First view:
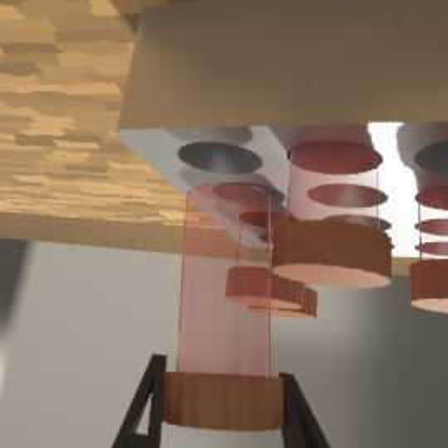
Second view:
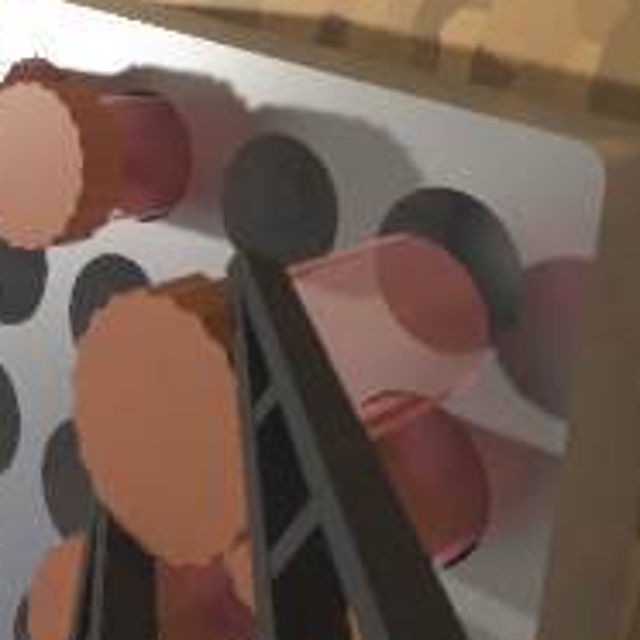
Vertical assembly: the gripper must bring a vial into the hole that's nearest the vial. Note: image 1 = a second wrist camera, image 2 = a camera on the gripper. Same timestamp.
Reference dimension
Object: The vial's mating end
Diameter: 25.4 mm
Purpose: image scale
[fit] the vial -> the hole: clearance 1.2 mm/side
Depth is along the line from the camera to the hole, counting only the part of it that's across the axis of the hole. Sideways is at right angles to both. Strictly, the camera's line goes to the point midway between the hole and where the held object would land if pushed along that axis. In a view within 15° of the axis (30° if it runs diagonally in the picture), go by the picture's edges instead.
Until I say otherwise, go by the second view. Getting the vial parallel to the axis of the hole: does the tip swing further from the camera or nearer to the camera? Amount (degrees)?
Further, 4.2°

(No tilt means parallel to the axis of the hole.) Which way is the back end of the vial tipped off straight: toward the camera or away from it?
The back end is tipped away from the camera.

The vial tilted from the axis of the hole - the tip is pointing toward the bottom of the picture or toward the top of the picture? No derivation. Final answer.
Up

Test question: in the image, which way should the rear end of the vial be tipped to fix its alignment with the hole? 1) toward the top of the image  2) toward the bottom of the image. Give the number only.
1
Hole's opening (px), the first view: [219, 159]
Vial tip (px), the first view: [227, 194]
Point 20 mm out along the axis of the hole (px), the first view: [211, 220]
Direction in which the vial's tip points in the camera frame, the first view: [0.05, -0.92, 0.39]
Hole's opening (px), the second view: [445, 269]
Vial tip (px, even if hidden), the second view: [418, 314]
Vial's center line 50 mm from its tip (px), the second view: [217, 398]
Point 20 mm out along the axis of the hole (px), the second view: [387, 285]
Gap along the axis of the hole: 12.4 mm
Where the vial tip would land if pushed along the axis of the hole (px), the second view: [453, 302]
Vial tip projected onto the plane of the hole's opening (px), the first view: [232, 156]

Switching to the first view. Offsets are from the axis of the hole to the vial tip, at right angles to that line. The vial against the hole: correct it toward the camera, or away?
away

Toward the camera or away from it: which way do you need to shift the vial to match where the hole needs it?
Away

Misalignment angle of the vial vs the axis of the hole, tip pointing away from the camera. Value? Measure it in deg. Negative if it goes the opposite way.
-0.3
